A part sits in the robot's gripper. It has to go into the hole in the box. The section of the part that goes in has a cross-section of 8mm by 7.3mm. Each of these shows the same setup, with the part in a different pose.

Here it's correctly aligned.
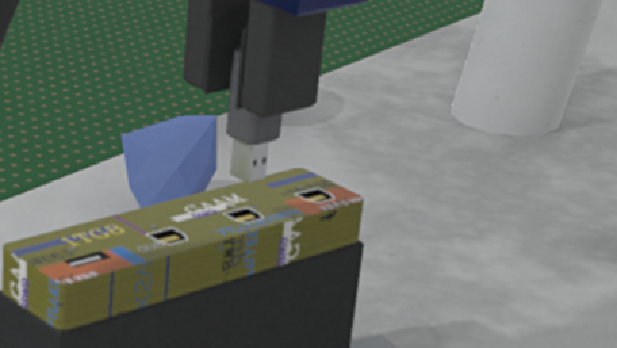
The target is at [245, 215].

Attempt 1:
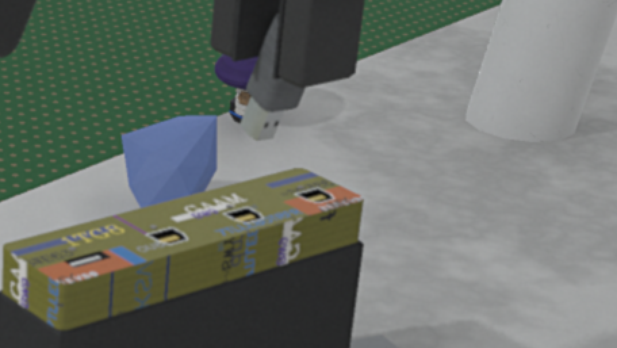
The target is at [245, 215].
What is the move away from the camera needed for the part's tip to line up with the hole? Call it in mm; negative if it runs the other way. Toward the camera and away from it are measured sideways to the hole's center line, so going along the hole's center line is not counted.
-1.1
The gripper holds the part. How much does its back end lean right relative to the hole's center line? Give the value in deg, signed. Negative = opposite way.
14
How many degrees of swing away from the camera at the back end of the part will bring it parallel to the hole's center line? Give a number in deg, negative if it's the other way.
15
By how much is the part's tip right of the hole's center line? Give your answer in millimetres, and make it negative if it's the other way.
1.3
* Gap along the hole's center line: 24.9 mm

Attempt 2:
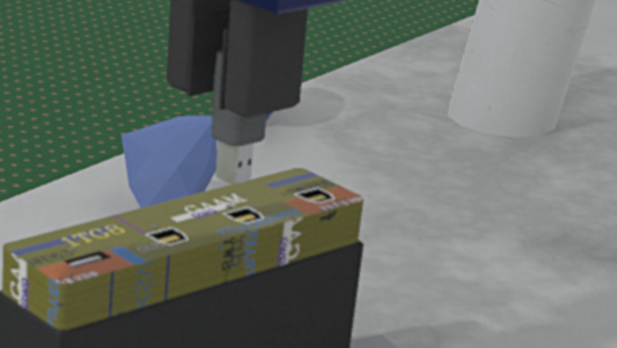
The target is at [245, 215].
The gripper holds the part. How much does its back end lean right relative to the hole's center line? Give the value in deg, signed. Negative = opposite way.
-1
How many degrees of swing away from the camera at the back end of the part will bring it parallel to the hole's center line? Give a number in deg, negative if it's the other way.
-1
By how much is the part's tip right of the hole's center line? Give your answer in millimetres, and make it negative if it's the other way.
-3.9
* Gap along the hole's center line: 11.0 mm

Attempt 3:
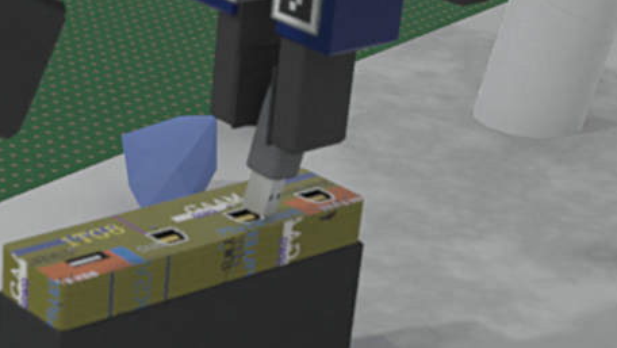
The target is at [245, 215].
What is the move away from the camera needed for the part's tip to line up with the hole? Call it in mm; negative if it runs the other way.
0.8
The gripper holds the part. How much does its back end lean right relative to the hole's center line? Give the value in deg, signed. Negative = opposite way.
10
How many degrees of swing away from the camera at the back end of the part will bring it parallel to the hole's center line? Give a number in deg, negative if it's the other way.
-2
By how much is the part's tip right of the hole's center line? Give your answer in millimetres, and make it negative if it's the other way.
3.9
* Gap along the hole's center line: 2.5 mm

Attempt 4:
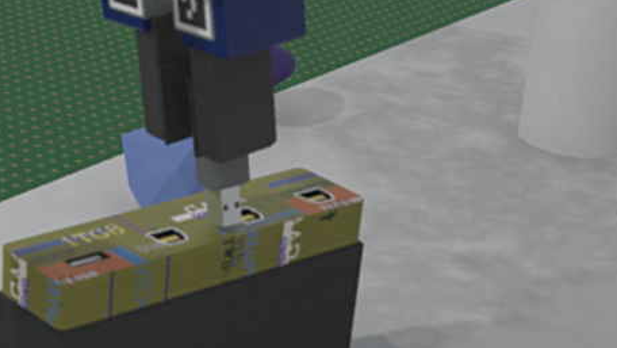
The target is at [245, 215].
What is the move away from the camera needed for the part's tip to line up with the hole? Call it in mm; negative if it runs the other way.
9.9
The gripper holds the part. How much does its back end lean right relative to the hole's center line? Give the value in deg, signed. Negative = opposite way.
-9
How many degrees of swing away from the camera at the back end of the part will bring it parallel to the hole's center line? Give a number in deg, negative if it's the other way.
-1
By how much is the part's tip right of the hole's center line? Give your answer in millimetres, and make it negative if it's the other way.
-5.0
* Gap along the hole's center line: 2.0 mm

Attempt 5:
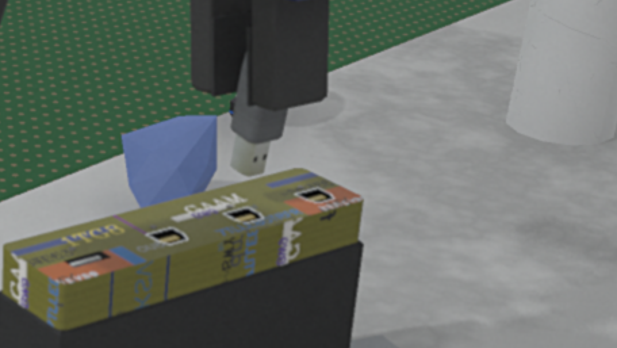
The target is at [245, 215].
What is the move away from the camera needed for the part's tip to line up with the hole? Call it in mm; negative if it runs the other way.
-11.9
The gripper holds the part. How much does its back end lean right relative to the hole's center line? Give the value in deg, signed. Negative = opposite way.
6
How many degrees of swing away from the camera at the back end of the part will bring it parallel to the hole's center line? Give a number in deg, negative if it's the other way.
6
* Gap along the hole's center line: 9.2 mm

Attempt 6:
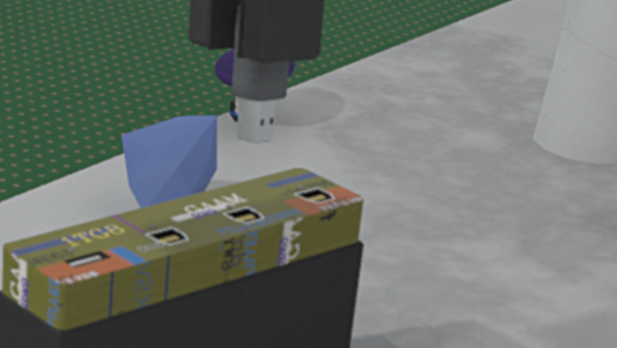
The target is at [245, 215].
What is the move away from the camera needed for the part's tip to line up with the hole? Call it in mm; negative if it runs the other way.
1.1
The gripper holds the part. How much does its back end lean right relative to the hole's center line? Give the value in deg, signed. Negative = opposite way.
-2
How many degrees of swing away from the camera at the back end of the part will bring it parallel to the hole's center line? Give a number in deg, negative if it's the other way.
-9
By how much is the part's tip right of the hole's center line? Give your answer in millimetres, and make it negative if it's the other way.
1.0
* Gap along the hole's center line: 23.5 mm

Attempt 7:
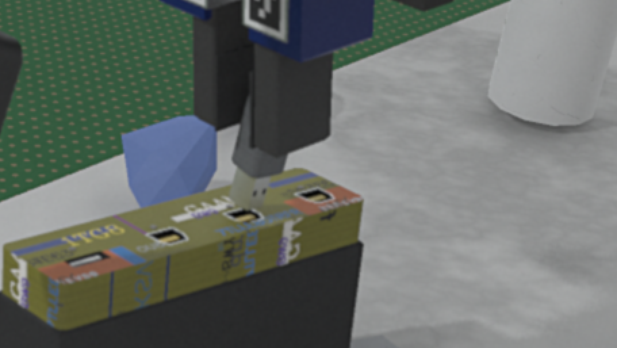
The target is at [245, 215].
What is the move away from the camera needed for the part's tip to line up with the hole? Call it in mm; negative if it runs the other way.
-1.5
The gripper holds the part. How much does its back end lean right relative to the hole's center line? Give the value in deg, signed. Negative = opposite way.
9
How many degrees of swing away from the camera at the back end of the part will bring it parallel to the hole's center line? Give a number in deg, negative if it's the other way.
6
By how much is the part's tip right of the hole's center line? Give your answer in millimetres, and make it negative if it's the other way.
0.1
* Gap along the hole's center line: 3.3 mm
